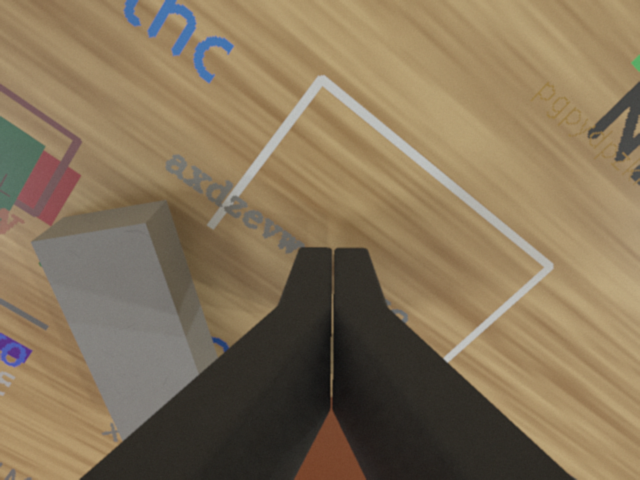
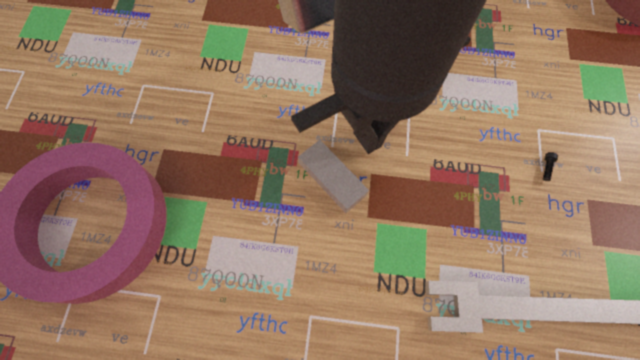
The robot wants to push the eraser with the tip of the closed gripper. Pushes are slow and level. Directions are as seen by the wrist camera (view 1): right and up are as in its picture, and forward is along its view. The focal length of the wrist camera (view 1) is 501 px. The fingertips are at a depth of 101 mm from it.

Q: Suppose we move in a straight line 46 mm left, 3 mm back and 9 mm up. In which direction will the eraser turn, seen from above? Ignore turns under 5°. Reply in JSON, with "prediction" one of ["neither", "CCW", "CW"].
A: {"prediction": "CCW"}
